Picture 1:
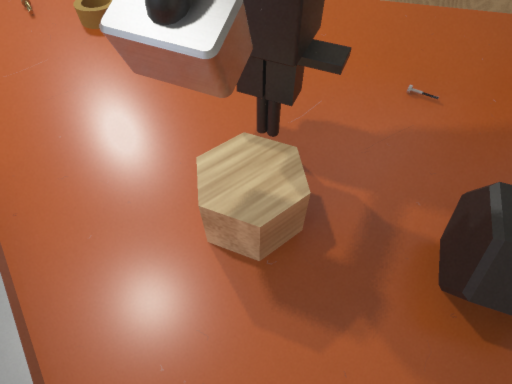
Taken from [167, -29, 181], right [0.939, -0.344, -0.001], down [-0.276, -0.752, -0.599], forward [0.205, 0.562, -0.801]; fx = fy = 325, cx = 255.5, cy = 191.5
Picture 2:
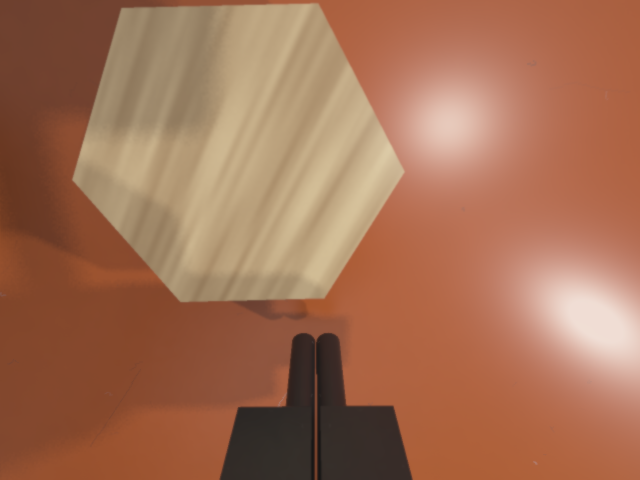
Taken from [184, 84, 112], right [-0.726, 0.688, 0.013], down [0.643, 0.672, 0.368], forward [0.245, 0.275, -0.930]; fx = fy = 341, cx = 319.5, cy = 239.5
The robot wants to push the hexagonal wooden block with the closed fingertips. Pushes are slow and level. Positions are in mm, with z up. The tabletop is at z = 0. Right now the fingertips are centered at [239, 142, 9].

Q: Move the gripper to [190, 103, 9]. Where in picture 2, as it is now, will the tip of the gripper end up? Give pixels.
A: [343, 171]

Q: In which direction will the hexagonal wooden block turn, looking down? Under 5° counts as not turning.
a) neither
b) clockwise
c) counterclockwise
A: c
